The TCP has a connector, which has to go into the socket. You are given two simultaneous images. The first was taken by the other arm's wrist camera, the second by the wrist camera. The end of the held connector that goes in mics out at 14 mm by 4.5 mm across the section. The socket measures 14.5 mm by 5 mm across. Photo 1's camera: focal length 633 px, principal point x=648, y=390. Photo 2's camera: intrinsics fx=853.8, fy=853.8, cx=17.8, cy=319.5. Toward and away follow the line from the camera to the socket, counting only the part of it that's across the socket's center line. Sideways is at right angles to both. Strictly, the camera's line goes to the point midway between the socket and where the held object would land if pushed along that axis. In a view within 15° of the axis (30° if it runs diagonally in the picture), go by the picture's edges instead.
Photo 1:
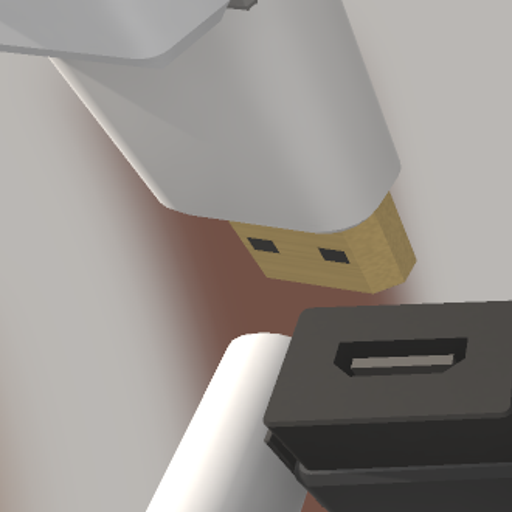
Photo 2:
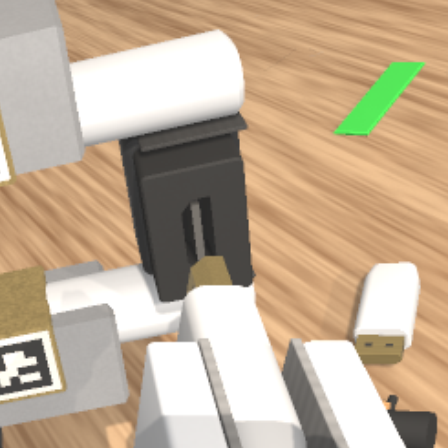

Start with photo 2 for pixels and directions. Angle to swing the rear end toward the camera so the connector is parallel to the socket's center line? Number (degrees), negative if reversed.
0

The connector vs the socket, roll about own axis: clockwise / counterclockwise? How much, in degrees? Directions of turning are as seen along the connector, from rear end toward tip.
Clockwise, 14°

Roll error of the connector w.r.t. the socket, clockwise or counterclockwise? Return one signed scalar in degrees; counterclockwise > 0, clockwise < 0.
-14

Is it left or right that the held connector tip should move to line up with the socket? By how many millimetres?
Right, 2.6 mm

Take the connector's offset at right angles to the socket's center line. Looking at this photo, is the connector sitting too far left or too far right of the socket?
It's sitting too far left.
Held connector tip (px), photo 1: x=332, y=269
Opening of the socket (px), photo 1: x=400, y=356
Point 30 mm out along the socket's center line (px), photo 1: x=267, y=101
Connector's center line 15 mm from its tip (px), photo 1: x=245, y=111
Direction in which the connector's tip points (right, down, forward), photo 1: [-0.01, 0.57, 0.82]
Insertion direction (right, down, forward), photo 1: [0.00, 0.57, 0.82]
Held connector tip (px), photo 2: x=200, y=293
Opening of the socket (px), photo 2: x=199, y=235
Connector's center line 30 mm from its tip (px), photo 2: x=242, y=434
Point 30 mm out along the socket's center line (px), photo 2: x=238, y=349
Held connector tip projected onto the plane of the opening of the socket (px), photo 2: x=183, y=237
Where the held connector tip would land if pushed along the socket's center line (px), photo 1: x=392, y=376
